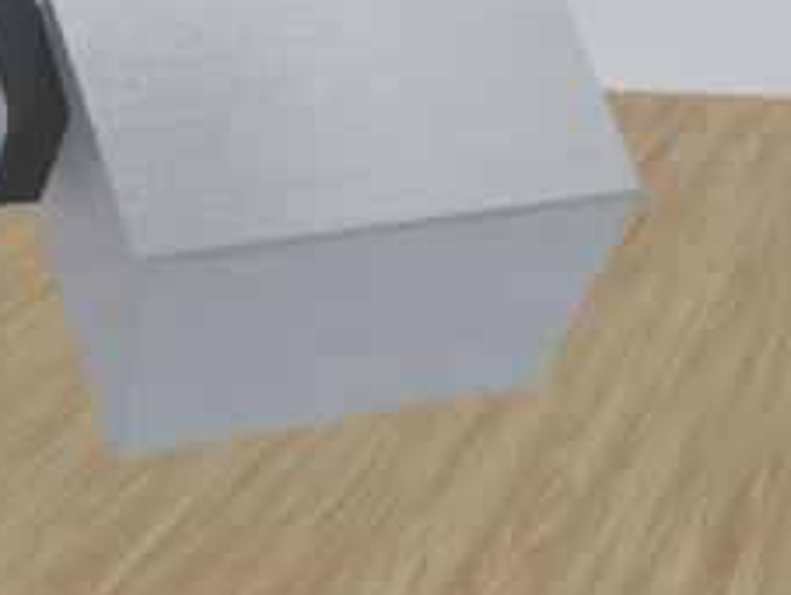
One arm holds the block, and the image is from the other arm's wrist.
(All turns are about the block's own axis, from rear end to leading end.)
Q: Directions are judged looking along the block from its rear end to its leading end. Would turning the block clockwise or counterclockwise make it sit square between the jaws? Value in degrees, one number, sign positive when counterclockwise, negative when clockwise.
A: 7

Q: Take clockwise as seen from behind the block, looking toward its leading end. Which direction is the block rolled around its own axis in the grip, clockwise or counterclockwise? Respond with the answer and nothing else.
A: Clockwise

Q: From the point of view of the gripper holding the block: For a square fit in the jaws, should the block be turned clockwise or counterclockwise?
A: Counterclockwise
